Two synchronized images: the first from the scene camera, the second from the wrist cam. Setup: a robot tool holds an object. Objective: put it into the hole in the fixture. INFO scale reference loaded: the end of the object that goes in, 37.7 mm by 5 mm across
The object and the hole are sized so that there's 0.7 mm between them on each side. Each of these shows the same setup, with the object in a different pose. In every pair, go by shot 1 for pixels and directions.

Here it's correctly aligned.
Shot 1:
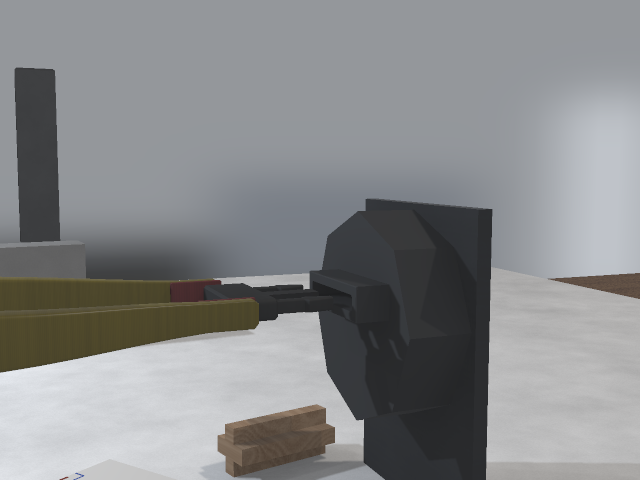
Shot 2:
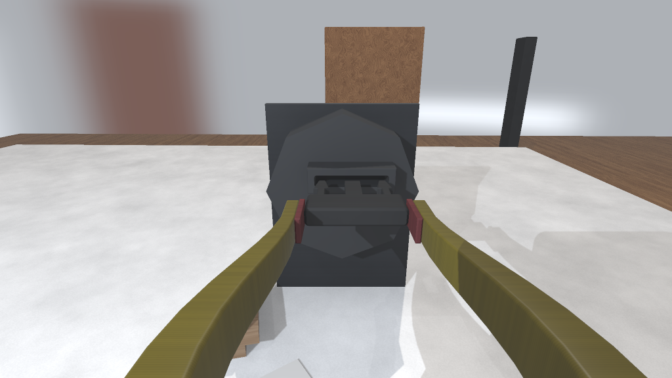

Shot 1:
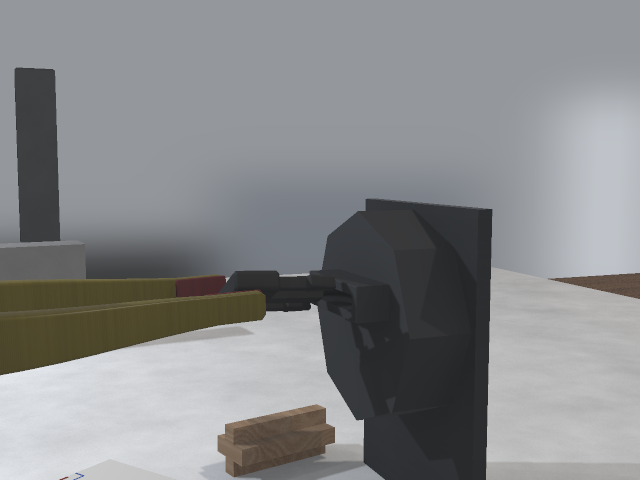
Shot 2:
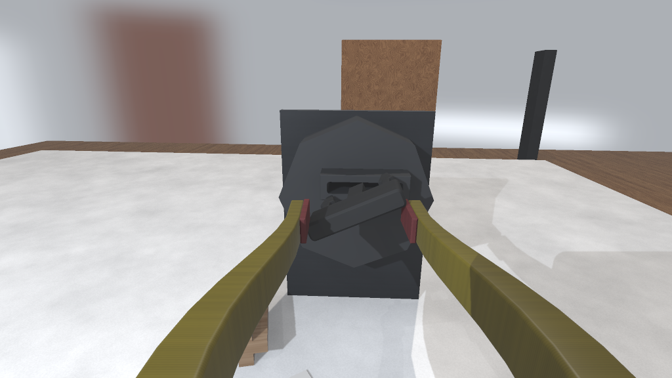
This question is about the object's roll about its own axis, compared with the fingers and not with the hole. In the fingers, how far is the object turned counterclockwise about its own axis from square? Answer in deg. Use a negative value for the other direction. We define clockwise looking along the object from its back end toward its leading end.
24

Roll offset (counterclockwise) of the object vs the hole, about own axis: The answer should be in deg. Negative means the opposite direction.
25

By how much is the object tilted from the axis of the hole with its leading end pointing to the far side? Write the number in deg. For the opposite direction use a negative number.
-2

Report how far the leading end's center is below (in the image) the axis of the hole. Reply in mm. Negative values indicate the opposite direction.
-0.9

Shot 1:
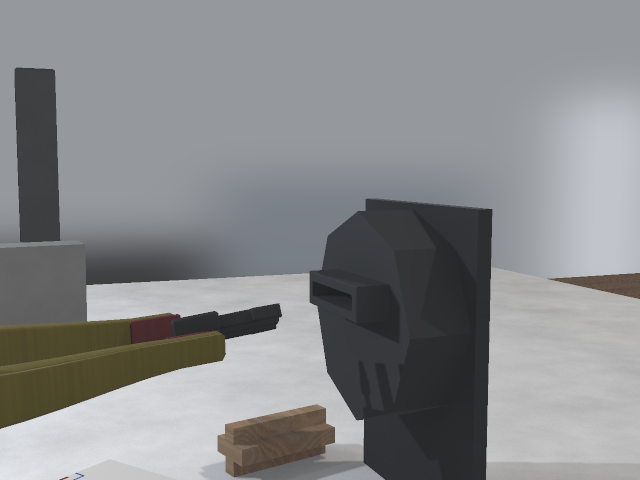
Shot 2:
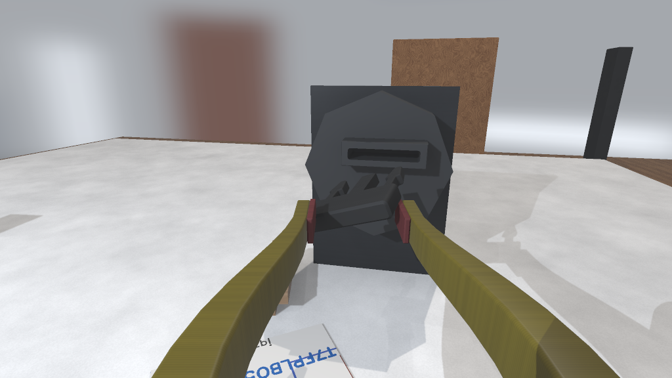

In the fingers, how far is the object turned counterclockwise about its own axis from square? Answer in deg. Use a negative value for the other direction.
25

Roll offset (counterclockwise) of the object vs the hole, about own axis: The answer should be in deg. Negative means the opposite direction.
22

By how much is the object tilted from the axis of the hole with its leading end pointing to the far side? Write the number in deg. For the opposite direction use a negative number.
-13

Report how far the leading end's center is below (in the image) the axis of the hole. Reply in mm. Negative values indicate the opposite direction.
6.8

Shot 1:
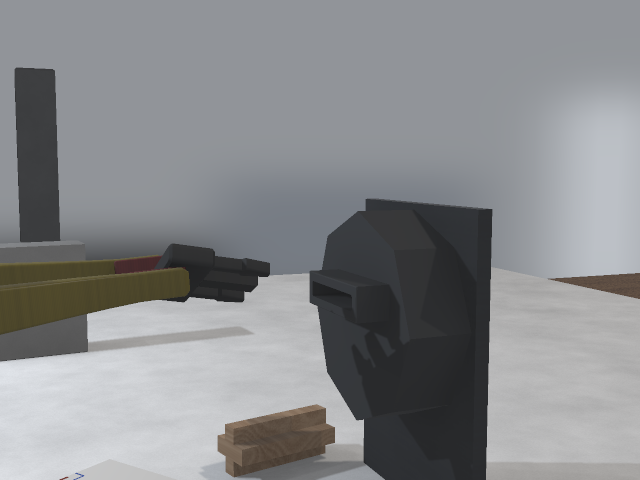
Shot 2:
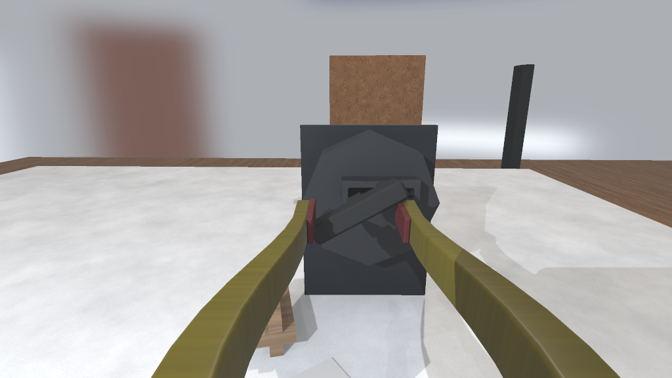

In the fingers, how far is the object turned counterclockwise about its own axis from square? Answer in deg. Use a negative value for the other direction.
28

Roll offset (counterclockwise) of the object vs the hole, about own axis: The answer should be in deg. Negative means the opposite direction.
29

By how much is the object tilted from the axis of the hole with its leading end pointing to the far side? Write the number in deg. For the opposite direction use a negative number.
1

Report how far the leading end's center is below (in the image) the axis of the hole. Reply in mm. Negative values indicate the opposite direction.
-6.7

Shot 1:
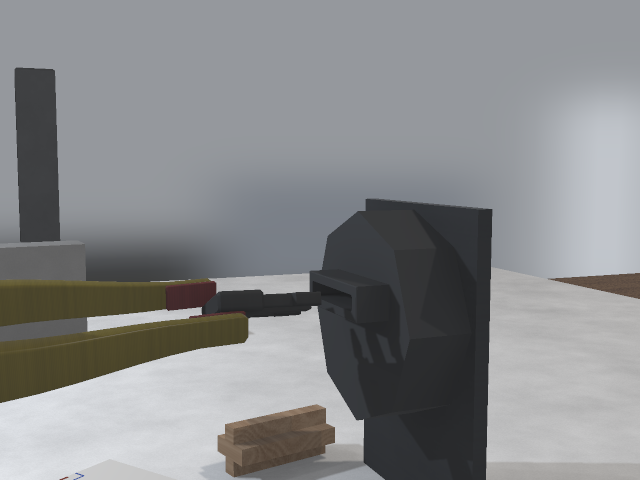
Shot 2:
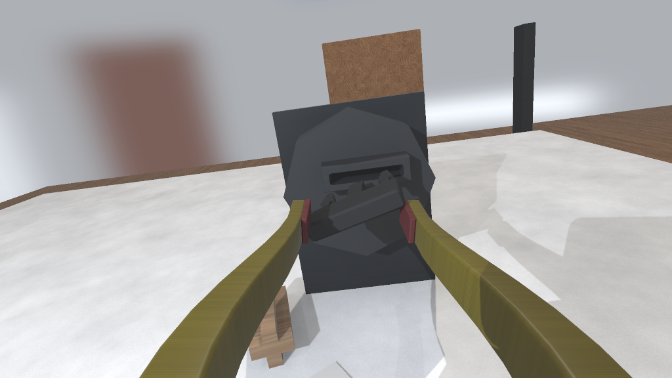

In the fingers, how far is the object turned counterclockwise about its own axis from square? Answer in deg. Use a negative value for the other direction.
25

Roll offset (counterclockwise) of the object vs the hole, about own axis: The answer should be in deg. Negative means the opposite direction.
18

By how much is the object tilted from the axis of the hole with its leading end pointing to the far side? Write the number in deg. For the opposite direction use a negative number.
-5

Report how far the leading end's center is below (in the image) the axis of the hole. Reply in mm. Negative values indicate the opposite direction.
2.7
